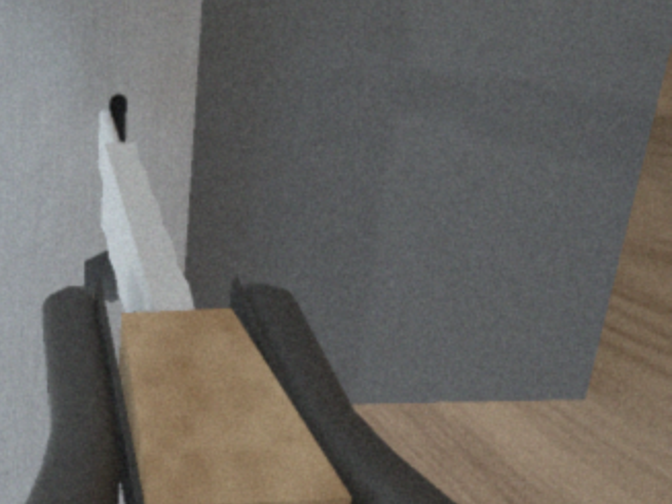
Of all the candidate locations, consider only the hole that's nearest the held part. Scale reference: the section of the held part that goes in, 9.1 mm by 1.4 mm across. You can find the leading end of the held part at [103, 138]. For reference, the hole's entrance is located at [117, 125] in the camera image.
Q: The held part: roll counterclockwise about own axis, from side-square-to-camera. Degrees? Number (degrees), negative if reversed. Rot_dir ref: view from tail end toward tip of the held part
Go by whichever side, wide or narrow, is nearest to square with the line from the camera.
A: -17

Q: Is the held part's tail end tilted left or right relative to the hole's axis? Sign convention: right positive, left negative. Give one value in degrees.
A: +1

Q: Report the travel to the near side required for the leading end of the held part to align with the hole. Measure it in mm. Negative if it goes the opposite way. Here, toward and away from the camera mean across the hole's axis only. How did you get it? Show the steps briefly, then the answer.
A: Tip at [103, 138], hole at [117, 125]
Gap along the axis ≈ 10.9 mm
Pushed straight in, it lands at [95, 106]
Its miss has a component of 24.4 px to the near side
Scale that way ≈ 6.12 px/mm
Offset = 24.4 / 6.12 = 4.0 mm
Answer: -4.0

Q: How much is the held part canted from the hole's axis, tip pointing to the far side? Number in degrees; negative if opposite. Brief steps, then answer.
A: If it were straight, the held part would be seen about 26° from end-on
It's seen about 30° from end-on
Its tail end leans 30 - 26 = 4° to the far side, so its tip points to the near side
Answer: -4

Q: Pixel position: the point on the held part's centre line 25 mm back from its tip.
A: [136, 245]

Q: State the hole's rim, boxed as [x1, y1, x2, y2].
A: [107, 94, 127, 157]

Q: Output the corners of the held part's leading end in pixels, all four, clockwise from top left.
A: [99, 110], [109, 110], [107, 164], [97, 165]

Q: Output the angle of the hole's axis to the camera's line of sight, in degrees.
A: 26

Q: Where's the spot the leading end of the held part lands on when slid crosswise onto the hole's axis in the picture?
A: [127, 158]
